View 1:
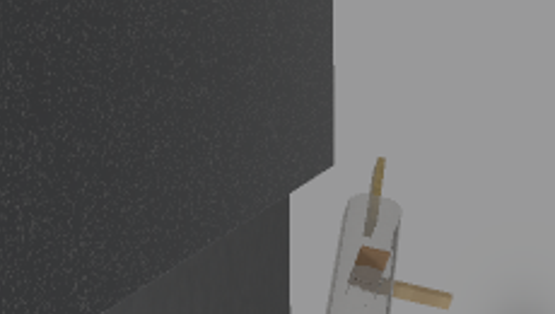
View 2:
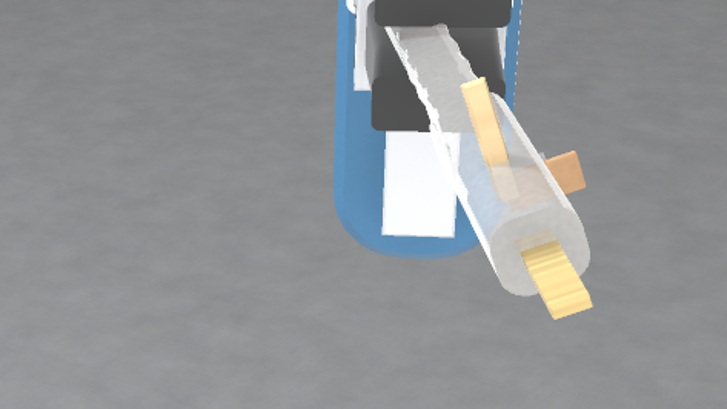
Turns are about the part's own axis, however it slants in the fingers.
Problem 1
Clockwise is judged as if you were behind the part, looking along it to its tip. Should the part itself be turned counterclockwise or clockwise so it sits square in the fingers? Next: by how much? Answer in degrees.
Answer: Counterclockwise, 19°
